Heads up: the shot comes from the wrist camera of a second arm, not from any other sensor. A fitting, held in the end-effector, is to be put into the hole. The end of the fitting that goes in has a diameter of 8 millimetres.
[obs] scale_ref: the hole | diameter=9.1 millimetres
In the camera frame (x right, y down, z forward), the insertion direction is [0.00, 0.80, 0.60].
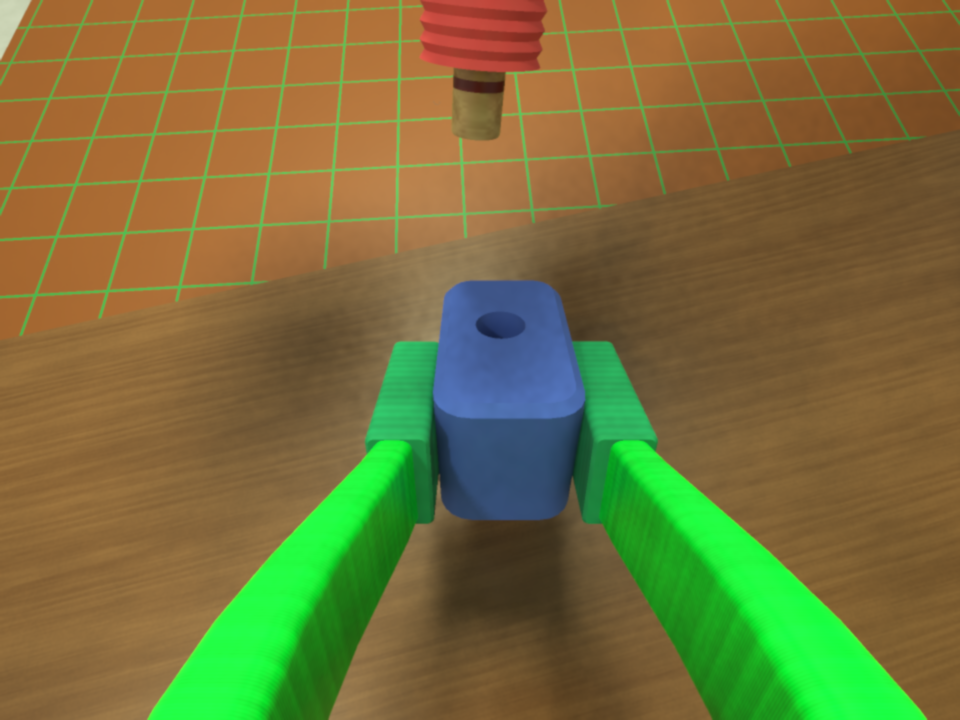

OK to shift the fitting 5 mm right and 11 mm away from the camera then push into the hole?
Not yet. That move goes the wrong way. Swing the fitting's rear end 4° left, pivoting on its tip. Move the fitting 5 mm right and 11 mm toward the camera. Then guide it straight in.
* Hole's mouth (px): [500, 324]
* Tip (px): [475, 134]
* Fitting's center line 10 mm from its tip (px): [480, 63]
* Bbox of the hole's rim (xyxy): [475, 311, 525, 338]
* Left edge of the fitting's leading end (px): [451, 132]
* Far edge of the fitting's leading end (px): [476, 128]
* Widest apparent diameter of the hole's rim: 50 px
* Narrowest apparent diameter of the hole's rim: 27 px
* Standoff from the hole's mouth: 30 mm
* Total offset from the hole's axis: 12 mm
